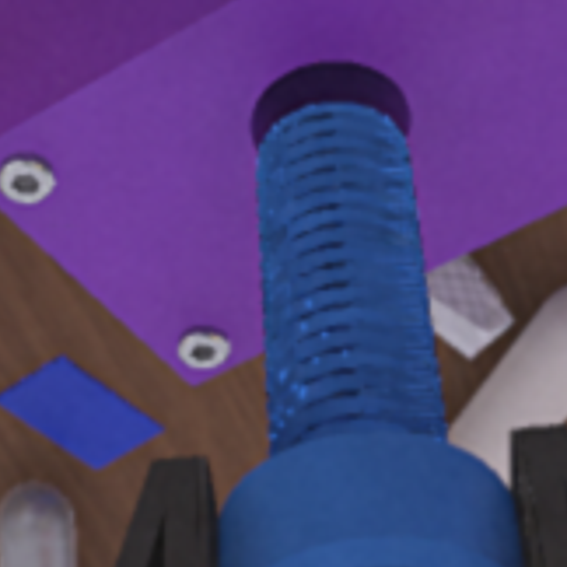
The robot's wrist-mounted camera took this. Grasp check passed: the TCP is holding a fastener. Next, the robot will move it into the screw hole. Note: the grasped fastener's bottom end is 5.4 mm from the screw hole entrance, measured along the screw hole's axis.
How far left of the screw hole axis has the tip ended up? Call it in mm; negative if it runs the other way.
0.1
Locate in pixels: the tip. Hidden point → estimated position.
x=332, y=159
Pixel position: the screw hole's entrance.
x=330, y=124
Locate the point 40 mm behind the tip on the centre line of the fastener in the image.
x=360, y=466
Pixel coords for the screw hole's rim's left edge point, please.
x=250, y=132
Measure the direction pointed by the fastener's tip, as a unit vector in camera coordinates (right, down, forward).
[-0.03, -0.73, 0.68]
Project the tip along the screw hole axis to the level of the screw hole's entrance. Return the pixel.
x=329, y=124
